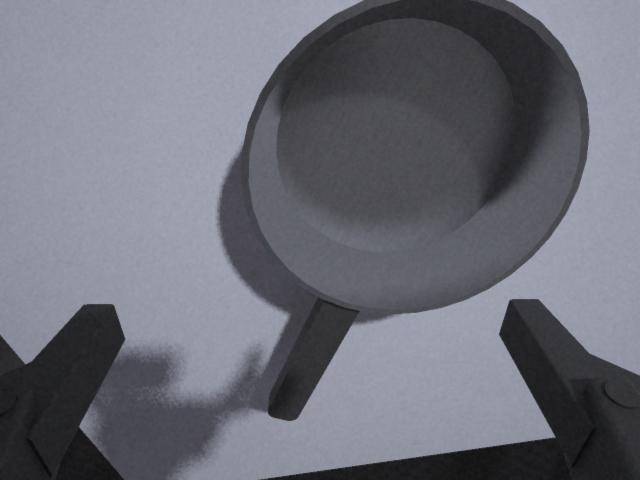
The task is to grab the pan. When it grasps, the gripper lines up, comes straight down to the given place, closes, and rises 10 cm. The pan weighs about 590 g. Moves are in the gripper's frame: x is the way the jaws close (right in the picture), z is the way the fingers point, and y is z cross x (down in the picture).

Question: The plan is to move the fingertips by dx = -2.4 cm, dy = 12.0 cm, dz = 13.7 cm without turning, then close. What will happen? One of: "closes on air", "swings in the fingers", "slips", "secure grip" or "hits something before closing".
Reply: hits something before closing

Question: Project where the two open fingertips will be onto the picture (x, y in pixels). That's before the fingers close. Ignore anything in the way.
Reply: (213, 315) and (337, 313)

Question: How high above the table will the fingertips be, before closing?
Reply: 2.4 cm

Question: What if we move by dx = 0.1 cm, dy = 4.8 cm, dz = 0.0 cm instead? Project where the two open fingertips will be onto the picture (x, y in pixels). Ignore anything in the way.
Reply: (170, 459) and (466, 453)

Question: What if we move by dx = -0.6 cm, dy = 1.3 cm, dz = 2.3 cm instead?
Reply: (142, 300) and (436, 297)

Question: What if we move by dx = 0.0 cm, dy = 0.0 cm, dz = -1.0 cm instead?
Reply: (97, 362) and (526, 356)

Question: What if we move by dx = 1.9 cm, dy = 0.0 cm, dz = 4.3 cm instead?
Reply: (242, 220) and (509, 218)
